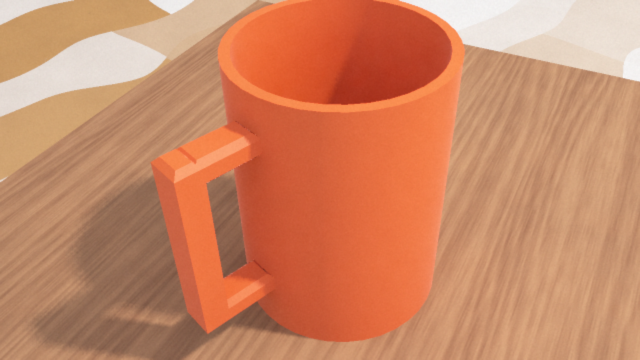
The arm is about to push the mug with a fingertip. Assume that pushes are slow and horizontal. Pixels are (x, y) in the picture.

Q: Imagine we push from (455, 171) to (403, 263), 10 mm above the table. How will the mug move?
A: It slides, and turns clockwise by about 25° (seen from above).
